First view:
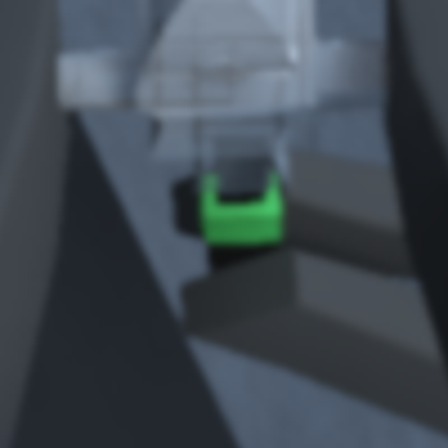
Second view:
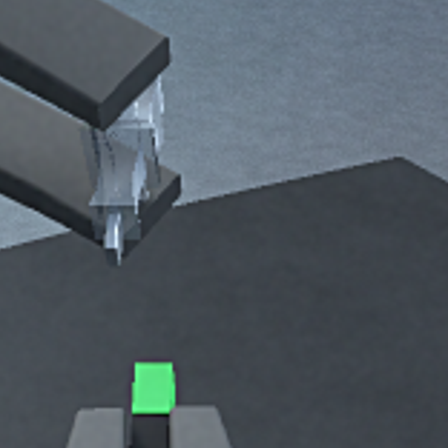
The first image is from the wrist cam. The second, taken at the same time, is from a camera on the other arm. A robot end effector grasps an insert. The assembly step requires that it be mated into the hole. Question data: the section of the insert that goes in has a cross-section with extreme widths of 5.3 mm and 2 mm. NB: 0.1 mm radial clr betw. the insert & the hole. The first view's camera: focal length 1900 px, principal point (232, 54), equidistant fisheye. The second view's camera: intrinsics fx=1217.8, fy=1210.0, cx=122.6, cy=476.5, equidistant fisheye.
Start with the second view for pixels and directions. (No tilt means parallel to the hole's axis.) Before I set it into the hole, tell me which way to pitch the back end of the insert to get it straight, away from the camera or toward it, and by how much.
Toward the camera by 3°

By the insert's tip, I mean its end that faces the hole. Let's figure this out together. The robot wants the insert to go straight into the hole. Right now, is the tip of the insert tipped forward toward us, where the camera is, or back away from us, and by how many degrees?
Forward toward us, 3 degrees.

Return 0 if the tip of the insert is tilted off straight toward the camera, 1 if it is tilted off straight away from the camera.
0

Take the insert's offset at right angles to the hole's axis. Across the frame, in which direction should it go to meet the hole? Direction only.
right
